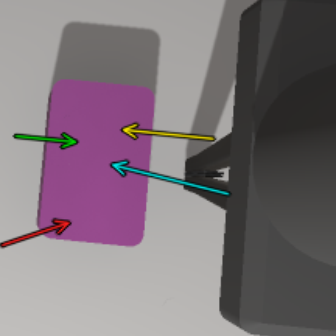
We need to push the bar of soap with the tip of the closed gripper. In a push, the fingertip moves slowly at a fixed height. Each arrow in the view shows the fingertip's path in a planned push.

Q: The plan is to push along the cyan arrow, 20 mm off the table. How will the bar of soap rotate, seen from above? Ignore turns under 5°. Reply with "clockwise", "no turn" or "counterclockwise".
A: no turn
